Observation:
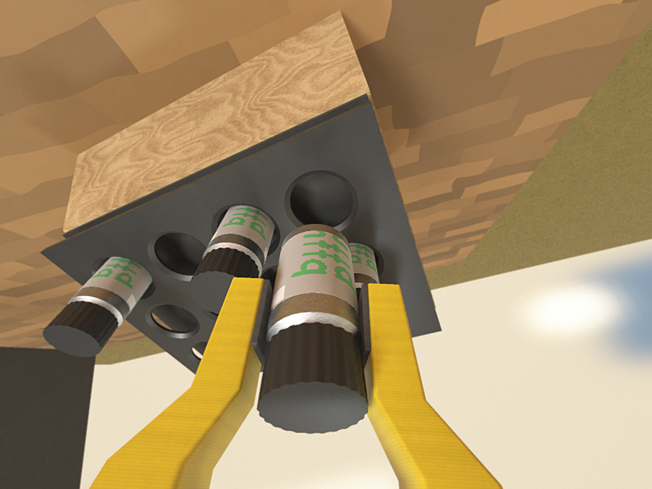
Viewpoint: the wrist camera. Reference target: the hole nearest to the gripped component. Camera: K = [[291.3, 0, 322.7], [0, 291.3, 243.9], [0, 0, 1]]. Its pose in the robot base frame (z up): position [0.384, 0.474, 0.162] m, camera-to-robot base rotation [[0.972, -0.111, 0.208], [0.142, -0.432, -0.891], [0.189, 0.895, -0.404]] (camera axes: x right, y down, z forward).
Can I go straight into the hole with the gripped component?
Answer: Yes. It's lined up and straight, so slide it straight in.
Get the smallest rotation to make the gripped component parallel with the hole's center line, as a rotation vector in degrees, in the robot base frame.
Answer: [0, -2, 1]
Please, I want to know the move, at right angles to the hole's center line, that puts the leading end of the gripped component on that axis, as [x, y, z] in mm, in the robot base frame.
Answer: [0.9, 0.7, -0.1]
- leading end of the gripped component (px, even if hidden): (315, 249)
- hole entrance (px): (321, 205)
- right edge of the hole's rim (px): (352, 207)
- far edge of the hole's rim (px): (319, 231)
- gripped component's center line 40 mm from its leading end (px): (313, 366)
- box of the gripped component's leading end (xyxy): [288, 226, 343, 269]
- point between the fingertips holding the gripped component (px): (316, 296)
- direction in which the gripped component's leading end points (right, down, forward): [-0.01, -0.59, 0.80]
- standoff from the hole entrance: 27.6 mm
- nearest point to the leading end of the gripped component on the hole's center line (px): (318, 247)
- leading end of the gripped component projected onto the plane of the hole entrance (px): (318, 206)
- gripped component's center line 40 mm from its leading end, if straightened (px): (307, 366)
